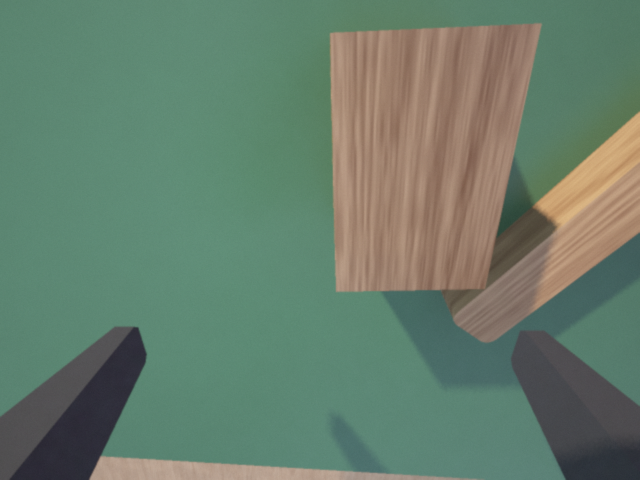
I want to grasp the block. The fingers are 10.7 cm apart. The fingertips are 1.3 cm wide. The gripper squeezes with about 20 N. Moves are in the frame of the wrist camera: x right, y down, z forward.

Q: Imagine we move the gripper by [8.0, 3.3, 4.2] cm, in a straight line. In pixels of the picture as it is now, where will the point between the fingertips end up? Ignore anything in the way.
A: [525, 396]

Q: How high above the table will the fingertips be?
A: 3.2 cm

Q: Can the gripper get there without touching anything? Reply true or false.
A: true

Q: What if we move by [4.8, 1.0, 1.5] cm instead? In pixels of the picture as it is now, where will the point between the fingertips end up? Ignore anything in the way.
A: [471, 360]

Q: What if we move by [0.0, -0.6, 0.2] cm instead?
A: [326, 318]

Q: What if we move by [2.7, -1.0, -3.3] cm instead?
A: [467, 338]

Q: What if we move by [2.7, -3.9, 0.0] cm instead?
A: [420, 207]

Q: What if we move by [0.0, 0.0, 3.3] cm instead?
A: [325, 318]

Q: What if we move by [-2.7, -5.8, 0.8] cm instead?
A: [240, 146]

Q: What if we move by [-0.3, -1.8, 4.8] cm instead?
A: [317, 268]
